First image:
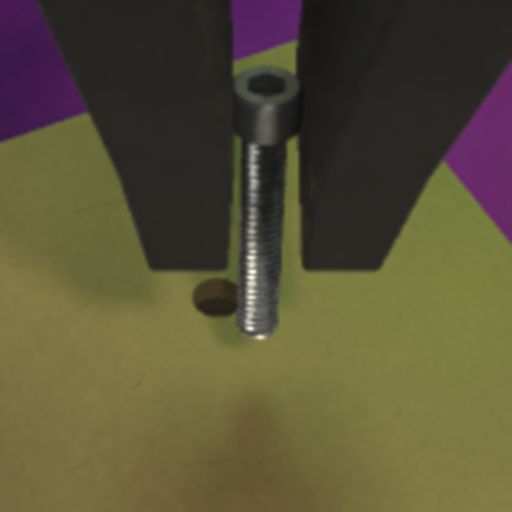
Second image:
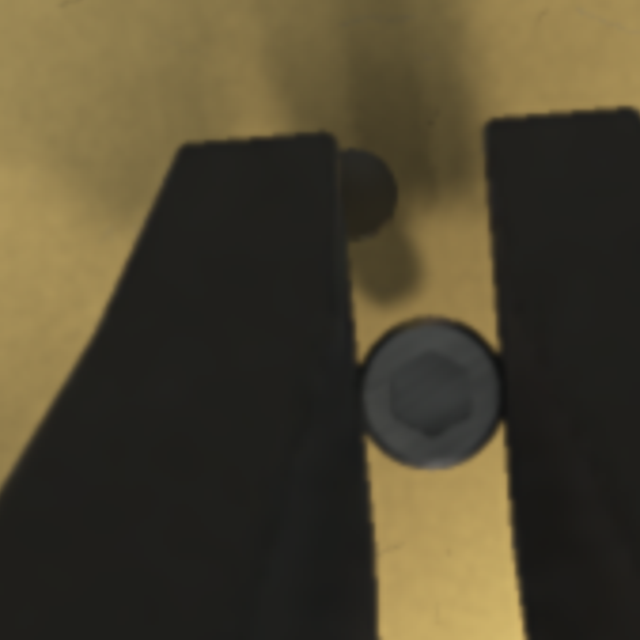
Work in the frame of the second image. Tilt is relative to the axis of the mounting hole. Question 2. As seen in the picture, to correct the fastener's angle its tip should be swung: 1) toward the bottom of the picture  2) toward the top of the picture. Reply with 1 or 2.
2
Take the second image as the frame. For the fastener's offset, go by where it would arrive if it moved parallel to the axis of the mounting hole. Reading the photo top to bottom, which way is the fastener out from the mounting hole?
Toward the bottom
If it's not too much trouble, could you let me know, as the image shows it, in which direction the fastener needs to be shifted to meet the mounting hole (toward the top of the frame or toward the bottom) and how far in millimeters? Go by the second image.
Toward the top of the frame, 8.5 mm
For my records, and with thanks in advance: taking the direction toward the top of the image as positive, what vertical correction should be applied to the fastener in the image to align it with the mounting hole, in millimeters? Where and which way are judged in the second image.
+8.5 mm
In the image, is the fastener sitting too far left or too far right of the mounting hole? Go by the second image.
Right
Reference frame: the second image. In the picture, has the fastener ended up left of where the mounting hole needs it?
No
